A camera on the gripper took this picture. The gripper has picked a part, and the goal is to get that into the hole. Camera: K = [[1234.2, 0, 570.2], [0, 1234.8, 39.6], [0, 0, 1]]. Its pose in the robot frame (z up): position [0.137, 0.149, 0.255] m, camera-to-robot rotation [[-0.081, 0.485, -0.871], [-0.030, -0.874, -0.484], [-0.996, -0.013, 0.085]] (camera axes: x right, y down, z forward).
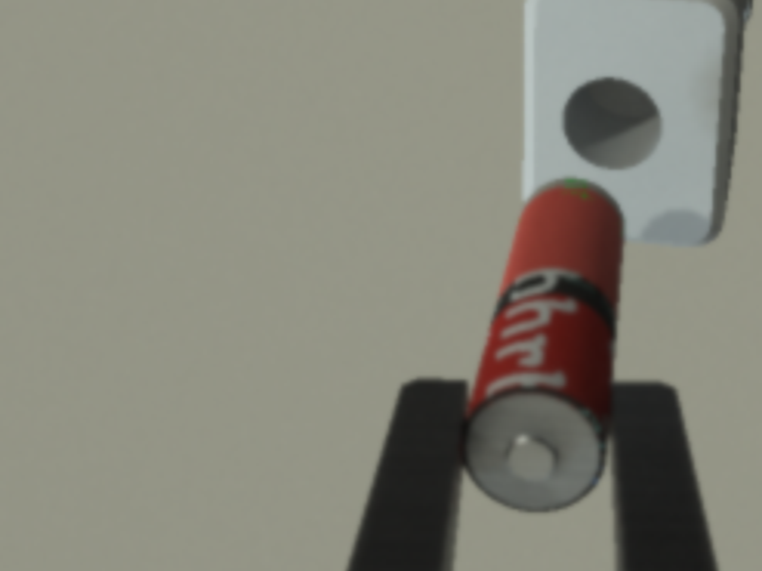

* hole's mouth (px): x=611, y=124
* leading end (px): x=572, y=225
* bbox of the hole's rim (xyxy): [562, 77, 661, 169]
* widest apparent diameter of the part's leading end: 106 px
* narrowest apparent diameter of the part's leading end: 95 px
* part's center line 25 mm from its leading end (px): x=555, y=320
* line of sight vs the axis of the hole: 26 degrees
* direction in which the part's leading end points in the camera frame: [0.08, -0.29, 0.95]
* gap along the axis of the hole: 21.9 mm
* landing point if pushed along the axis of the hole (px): x=598, y=154
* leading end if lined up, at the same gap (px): x=586, y=192
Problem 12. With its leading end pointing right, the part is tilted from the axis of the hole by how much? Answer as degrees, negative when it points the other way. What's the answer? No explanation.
-5
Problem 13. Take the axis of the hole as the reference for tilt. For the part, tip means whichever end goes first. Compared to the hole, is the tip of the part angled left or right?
Left.
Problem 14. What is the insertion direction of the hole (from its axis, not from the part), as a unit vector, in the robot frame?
[-0.98, -0.14, -0.10]
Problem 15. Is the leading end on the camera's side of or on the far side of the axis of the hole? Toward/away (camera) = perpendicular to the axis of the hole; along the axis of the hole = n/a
far side
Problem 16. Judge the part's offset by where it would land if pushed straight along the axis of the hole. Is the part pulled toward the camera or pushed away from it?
pushed
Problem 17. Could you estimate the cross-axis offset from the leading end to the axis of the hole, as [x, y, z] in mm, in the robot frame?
[-0.5, 5.2, -2.1]
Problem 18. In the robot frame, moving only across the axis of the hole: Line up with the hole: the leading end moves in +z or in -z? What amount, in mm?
2.1 mm -z
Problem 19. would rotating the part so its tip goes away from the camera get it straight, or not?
no
